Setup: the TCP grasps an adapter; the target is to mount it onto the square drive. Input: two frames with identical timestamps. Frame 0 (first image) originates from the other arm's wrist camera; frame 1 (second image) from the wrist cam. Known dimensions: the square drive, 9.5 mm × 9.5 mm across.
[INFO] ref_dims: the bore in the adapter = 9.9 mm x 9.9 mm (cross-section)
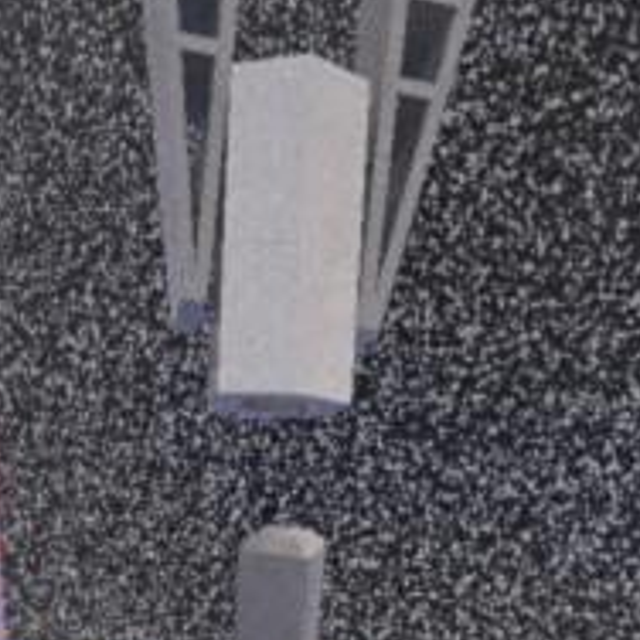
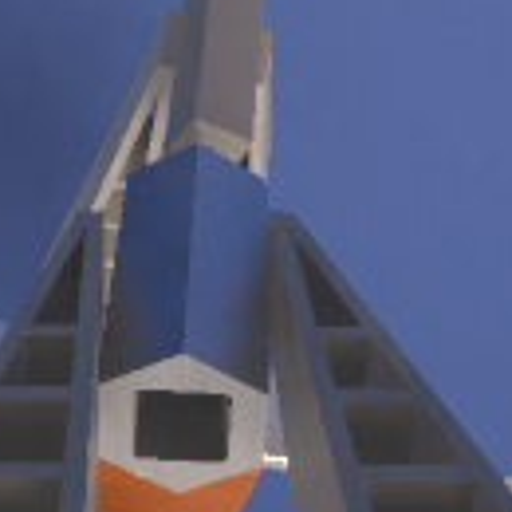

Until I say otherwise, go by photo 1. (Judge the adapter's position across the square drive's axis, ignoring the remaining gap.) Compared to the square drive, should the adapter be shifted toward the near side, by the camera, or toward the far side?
Toward the near side, 7 mm.

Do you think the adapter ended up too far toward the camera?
No

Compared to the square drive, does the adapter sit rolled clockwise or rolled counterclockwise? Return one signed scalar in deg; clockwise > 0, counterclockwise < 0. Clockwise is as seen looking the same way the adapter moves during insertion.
-27

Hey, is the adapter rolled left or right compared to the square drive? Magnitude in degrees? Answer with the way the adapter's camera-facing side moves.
Right, 27°

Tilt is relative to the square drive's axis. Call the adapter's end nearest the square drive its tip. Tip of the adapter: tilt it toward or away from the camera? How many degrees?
Away, 15°

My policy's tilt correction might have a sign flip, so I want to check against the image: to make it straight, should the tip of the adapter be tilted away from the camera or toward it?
The tip should be tilted away from the camera.

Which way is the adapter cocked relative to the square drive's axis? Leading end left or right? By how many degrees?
Right, 1°
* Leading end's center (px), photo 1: (277, 407)
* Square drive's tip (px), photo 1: (283, 531)
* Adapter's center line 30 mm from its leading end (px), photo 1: (289, 162)
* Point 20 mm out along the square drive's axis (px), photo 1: (294, 369)
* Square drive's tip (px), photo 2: (206, 160)
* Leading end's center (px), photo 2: (195, 207)
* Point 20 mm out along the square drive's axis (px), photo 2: (195, 276)
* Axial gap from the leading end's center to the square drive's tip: 15 mm
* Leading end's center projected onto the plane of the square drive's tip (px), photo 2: (204, 123)
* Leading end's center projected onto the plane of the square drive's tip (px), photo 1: (269, 519)
